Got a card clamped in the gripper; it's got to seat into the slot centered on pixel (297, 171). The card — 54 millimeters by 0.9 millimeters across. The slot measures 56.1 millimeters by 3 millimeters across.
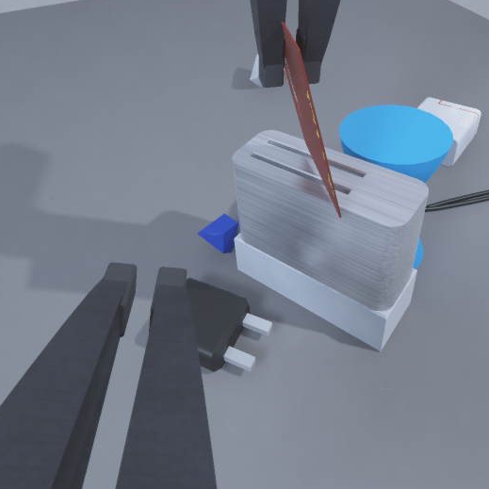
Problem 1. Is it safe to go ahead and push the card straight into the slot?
Not yet. Swing the card's upper end 12 deg to the right and 8 deg away from the viewer, pivoting on its bottom. Turn it 43 deg anticlockwise, as seen from its upper end. Move the card 11.9 mm to the left and 6.7 mm away from the viewer. Then push it straight in.

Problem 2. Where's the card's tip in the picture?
(321, 177)

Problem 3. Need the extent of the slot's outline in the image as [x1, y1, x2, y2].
[250, 152, 350, 193]

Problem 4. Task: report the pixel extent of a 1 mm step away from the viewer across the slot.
1.2

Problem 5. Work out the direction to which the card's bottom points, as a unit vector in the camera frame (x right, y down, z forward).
[0.32, 0.70, 0.64]

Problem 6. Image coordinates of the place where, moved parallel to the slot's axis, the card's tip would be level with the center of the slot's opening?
(321, 180)

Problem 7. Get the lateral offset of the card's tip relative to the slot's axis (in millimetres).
13.7 mm
